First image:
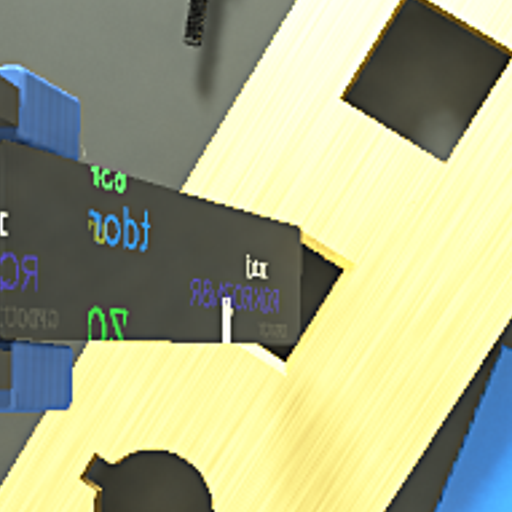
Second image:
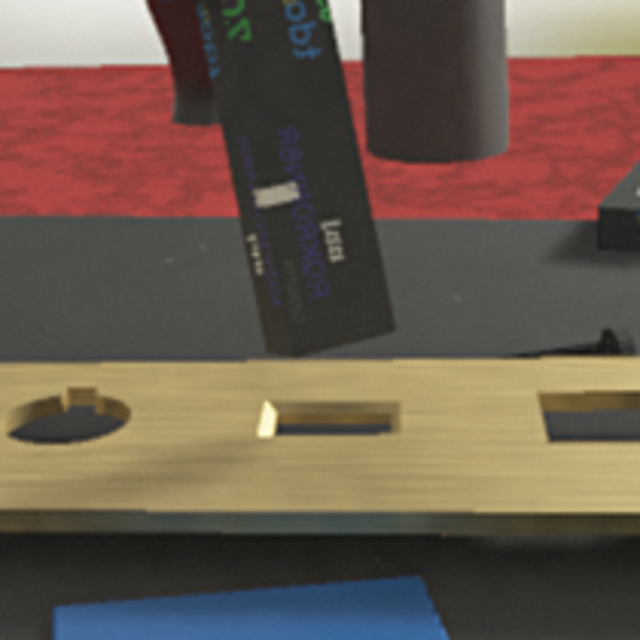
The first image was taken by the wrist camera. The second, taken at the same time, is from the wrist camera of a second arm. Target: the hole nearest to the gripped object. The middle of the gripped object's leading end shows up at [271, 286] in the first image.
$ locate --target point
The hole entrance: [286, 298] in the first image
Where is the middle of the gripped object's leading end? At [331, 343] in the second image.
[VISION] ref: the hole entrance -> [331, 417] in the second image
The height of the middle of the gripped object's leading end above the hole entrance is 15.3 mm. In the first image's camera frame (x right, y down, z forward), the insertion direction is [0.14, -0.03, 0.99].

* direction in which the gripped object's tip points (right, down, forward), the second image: [0.20, 0.98, -0.01]
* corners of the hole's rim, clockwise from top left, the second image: [275, 404], [391, 403], [391, 430], [269, 431]
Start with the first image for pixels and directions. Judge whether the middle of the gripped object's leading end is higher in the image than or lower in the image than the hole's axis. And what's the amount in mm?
higher, 1 mm
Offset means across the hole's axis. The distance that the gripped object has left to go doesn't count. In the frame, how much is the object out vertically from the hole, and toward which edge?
1 mm, toward the top edge
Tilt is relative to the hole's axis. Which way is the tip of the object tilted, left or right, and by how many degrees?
Right, 14 degrees
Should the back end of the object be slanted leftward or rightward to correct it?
It should be slanted rightward.
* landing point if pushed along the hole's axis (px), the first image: [284, 293]
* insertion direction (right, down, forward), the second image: [0.07, 0.98, 0.20]
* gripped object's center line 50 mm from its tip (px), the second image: [281, 97]
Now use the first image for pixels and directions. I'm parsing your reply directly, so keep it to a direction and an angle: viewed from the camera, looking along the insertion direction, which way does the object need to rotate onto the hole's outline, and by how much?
clockwise 31°
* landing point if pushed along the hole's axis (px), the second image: [334, 415]
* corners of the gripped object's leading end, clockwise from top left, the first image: [244, 230], [300, 229], [298, 342], [242, 341]
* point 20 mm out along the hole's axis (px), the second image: [326, 322]
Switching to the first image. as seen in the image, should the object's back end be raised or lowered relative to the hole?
it should be raised.
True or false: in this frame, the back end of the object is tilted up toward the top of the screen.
False
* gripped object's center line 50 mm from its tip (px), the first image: [134, 266]
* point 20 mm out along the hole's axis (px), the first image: [268, 288]
